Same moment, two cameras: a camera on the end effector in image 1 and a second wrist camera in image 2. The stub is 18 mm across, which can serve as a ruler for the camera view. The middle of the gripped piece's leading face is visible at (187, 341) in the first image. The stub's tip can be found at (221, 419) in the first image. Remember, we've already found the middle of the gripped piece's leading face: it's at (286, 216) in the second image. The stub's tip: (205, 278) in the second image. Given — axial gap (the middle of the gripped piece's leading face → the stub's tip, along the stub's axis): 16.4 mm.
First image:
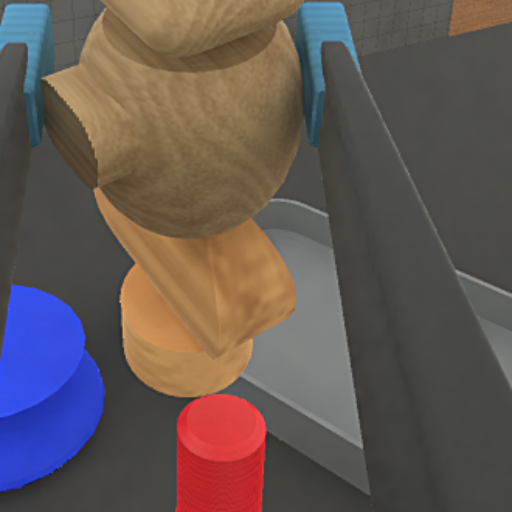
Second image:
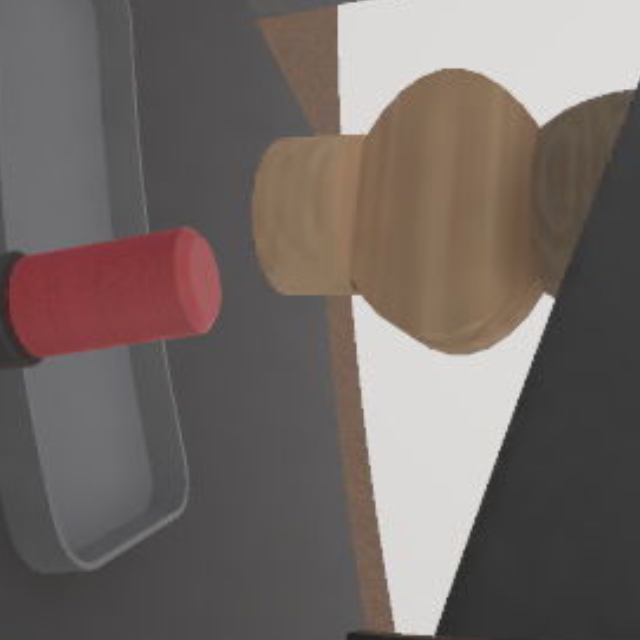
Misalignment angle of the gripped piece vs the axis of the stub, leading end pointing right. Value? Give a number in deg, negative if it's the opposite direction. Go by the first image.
0
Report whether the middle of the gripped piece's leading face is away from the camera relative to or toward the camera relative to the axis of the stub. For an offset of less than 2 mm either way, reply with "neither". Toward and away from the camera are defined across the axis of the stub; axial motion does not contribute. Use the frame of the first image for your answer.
Away
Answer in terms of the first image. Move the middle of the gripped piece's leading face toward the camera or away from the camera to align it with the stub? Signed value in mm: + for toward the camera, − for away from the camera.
4
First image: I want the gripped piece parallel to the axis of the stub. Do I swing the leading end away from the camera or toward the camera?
Toward
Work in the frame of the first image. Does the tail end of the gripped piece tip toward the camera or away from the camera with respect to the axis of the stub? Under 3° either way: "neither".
Toward
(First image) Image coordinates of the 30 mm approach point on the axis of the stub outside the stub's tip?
(225, 298)
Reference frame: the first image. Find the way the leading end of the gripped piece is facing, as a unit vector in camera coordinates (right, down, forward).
[0.01, 0.79, 0.61]
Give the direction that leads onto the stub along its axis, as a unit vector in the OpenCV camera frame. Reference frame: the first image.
[0.00, 0.91, 0.42]
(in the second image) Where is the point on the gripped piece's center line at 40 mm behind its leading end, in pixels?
(521, 210)
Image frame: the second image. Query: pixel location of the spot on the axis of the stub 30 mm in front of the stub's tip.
(373, 250)
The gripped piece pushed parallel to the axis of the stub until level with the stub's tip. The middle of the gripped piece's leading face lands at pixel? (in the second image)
(196, 231)
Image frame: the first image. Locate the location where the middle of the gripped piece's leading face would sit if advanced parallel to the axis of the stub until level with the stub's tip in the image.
(187, 404)
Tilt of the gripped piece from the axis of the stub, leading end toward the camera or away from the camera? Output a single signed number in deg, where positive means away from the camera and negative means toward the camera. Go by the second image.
11
